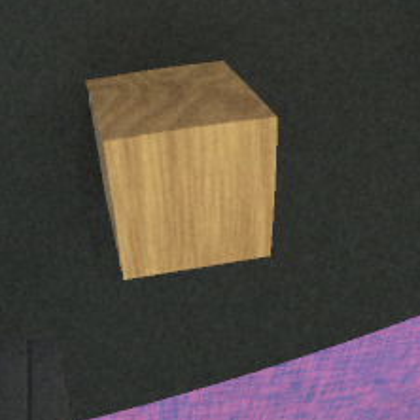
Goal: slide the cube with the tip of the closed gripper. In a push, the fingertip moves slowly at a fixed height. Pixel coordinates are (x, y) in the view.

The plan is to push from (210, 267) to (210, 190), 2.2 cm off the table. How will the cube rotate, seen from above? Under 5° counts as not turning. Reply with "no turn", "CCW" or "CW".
CCW
